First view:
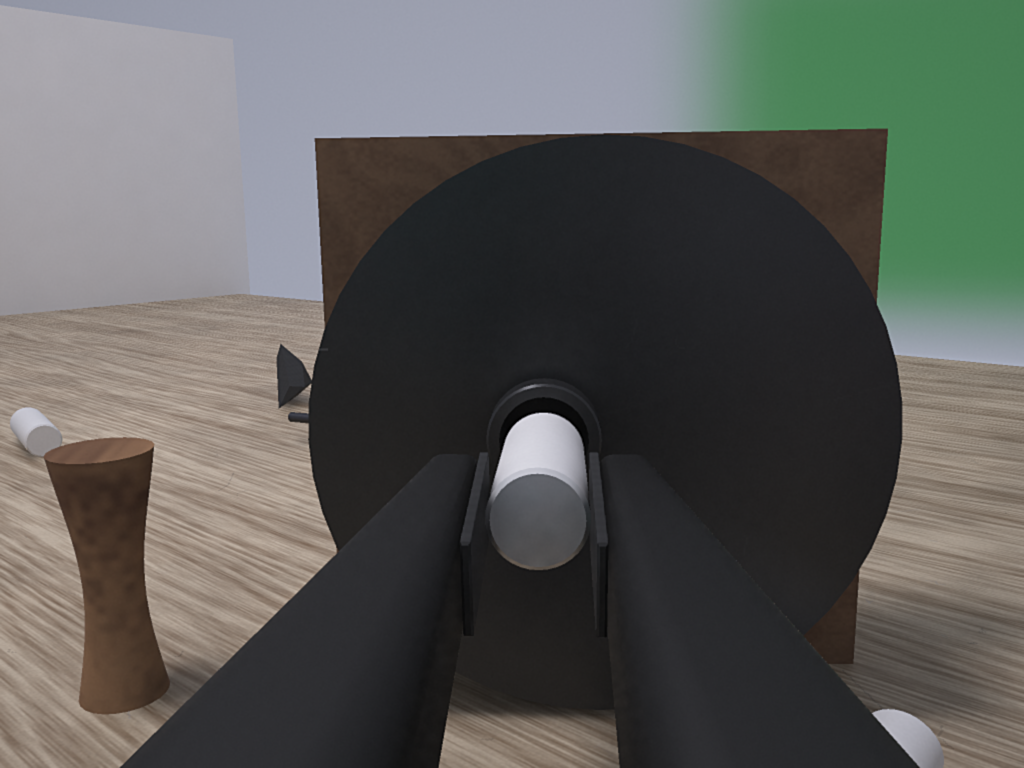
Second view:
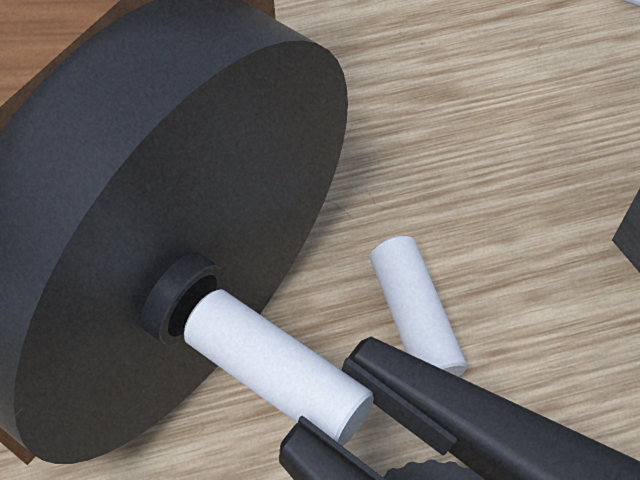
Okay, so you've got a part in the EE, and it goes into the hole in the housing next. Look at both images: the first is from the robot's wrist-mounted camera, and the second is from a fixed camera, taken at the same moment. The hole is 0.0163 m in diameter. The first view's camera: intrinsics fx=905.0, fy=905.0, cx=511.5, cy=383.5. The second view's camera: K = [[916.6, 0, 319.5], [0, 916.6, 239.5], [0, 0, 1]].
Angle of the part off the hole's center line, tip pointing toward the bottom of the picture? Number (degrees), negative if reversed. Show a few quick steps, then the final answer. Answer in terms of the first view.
Tip at (543, 451)
30 mm back along its center line: (539, 497)
If it were straight, that would be at (540, 506)
The difference has a component of 8.9 px toward the top of the picture
At about 6.57 px/mm, that's 8.9 / 6.57 = 1.4 mm
Its tail end leans asin(1.4 / 30) = 3° that way, so its tip points toward the bottom of the picture
Answer: 3
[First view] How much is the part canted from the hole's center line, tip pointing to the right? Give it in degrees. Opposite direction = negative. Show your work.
Tip at (543, 451)
30 mm back along its center line: (539, 497)
If it were straight, that would be at (540, 506)
The difference has a component of 0.5 px to the left
At about 6.87 px/mm, that's 0.5 / 6.87 = 0.1 mm
Its tail end leans asin(0.1 / 30) = 0° that way
Answer: 0
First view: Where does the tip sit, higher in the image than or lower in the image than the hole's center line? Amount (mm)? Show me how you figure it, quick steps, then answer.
Tip at (543, 451), hole at (543, 441)
Gap along the axis ≈ 3.0 mm
Pushed straight in, it lands at (544, 446)
Its miss has a component of 5.9 px toward the bottom of the picture
Scale that way ≈ 5.34 px/mm
Offset = 5.9 / 5.34 = 1.1 mm
Answer: lower, 1.1 mm
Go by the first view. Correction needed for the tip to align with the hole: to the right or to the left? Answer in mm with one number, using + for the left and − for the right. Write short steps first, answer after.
Tip at (543, 451), hole at (543, 441)
Gap along the axis ≈ 3.0 mm
Pushed straight in, it lands at (544, 446)
Its miss has a component of 0.2 px to the right
Scale that way ≈ 5.52 px/mm
Offset = 0.2 / 5.52 = 0.0 mm
Answer: 0.0
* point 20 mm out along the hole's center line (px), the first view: (541, 473)
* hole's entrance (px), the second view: (192, 305)
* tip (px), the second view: (203, 315)
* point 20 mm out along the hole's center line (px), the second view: (263, 356)
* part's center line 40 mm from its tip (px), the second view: (349, 417)
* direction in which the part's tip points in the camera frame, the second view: [-0.79, -0.50, 0.34]
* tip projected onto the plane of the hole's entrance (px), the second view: (193, 308)
